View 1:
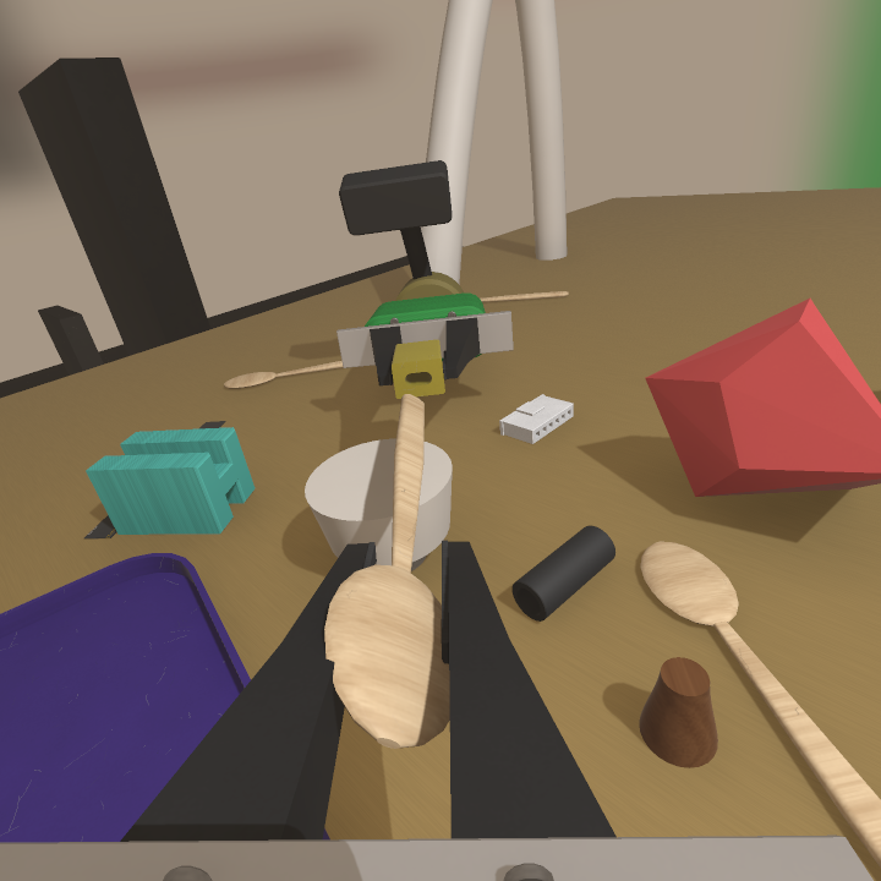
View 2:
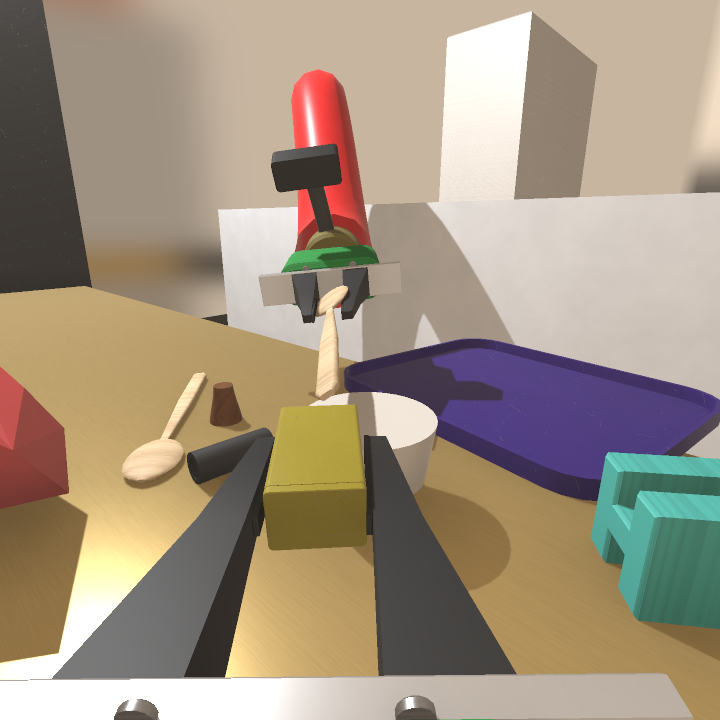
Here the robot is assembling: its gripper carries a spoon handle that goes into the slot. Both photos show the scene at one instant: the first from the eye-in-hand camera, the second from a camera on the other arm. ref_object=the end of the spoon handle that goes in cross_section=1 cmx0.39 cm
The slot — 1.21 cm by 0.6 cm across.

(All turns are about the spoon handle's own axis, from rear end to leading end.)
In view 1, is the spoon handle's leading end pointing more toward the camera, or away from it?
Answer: away
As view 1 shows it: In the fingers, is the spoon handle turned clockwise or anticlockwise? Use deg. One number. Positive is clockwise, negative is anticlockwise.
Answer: 31
